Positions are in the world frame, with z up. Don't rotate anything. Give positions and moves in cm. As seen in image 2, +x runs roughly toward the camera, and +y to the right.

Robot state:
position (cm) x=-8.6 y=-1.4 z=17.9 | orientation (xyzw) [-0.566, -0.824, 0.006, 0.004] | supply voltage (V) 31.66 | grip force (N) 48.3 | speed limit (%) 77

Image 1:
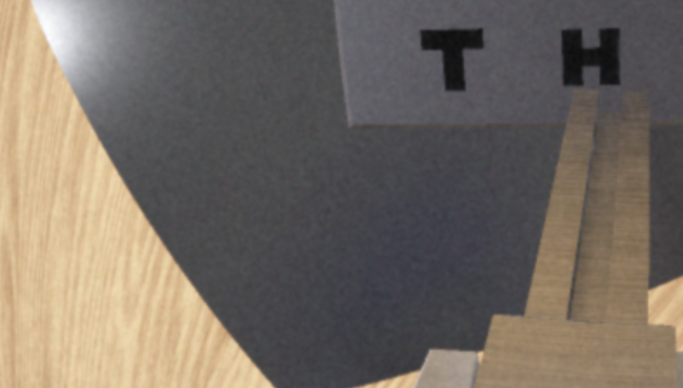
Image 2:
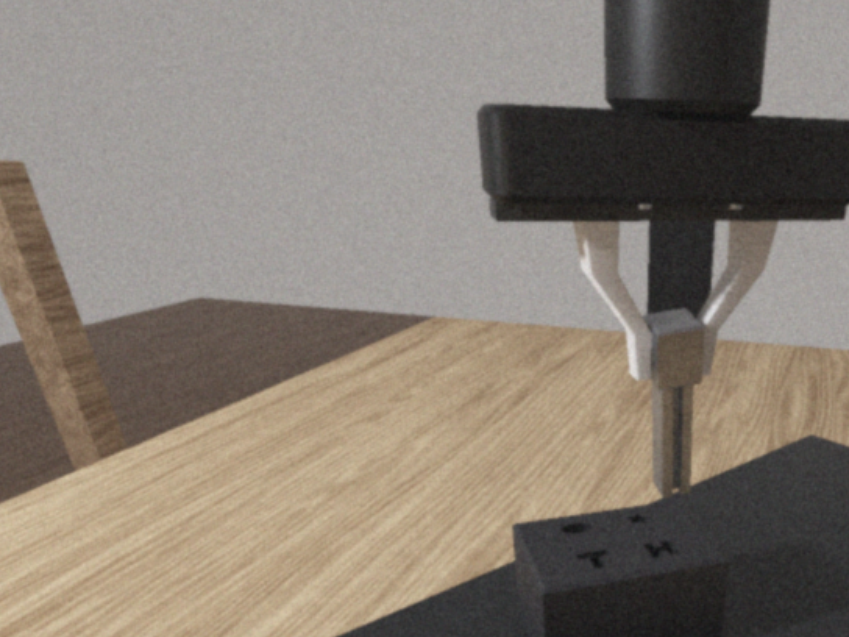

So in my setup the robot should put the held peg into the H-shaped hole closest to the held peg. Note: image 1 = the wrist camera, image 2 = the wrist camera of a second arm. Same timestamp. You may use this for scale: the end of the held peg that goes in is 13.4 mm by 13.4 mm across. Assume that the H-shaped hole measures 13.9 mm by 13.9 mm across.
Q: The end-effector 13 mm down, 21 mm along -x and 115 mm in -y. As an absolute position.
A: x=-10.7 y=-12.9 z=16.6
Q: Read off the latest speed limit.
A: 77%
